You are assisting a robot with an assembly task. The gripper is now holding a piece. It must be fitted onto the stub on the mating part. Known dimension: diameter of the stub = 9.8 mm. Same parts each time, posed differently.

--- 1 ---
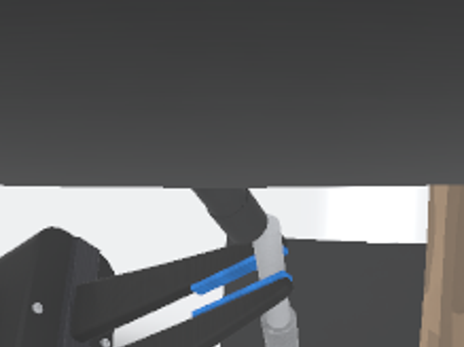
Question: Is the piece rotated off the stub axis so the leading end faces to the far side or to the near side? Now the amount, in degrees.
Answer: 2° to the far side

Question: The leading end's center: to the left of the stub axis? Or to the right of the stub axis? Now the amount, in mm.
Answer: 5.5 mm left

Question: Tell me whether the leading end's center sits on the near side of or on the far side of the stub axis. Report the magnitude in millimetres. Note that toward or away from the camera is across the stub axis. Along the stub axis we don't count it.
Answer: 0.7 mm to the near side
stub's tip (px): [265, 225]
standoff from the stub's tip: 2.4 mm

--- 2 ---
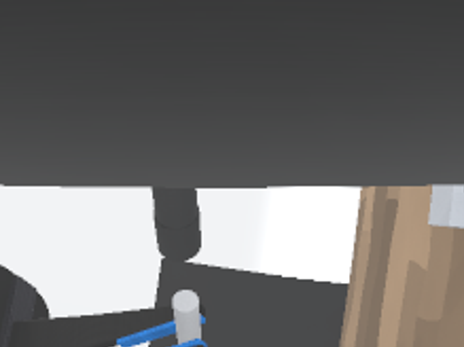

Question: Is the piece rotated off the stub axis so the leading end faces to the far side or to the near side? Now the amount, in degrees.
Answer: 0°

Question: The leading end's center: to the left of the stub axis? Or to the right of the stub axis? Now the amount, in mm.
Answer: 0.0 mm

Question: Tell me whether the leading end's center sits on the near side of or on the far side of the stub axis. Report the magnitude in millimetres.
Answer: 0.0 mm
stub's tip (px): [185, 300]
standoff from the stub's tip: 34.1 mm

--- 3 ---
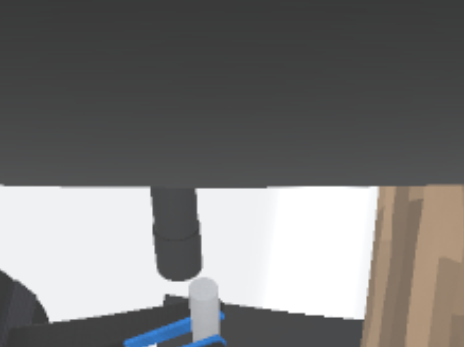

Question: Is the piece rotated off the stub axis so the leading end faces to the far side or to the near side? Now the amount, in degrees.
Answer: 8° to the near side

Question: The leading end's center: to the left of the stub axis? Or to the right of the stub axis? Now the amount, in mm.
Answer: 7.0 mm left

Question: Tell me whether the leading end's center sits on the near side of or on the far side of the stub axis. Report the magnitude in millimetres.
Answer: 0.4 mm to the near side
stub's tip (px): [203, 288]
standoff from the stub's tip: 12.7 mm

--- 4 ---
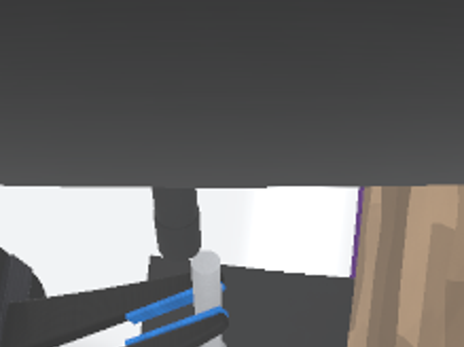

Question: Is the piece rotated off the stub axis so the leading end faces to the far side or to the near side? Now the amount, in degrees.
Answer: 0°

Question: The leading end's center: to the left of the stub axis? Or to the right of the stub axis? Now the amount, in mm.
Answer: 8.1 mm left

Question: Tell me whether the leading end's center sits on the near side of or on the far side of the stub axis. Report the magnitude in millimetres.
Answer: 2.5 mm to the far side
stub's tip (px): [205, 262]
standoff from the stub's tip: 7.0 mm

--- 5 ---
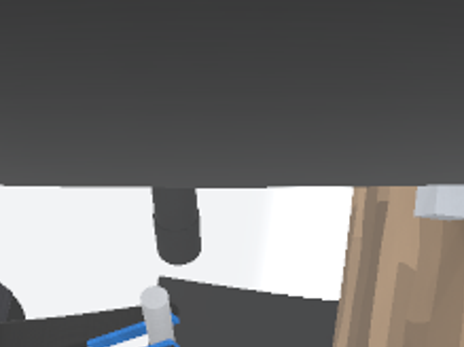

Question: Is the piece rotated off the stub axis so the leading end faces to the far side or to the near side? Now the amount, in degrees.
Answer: 0°

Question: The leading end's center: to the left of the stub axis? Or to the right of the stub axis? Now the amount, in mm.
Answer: 10.4 mm right

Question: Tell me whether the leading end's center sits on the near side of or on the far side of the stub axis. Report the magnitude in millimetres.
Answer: 2.3 mm to the far side
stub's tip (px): [154, 297]
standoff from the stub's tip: 22.0 mm

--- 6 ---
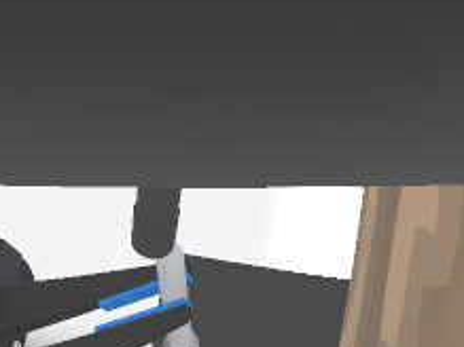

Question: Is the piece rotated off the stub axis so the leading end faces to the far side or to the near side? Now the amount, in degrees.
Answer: 2° to the far side

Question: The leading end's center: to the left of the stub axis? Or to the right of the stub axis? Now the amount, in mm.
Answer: 4.7 mm left

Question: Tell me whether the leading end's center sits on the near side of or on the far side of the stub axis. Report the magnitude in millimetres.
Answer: 1.1 mm to the near side
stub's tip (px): [169, 253]
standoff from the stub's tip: 8.6 mm

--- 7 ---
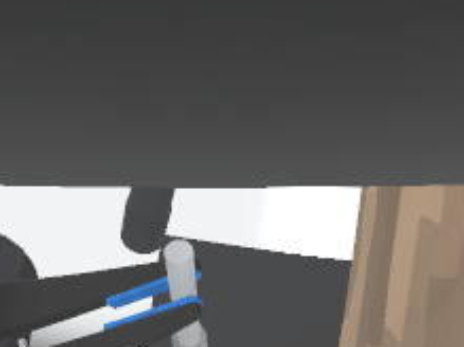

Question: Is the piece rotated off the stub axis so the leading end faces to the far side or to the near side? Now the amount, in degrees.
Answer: 3° to the far side

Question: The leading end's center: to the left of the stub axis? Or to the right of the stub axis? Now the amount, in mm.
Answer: 11.1 mm left

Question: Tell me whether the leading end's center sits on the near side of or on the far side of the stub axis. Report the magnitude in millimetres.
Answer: 2.5 mm to the far side
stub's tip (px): [178, 251]
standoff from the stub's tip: 7.8 mm
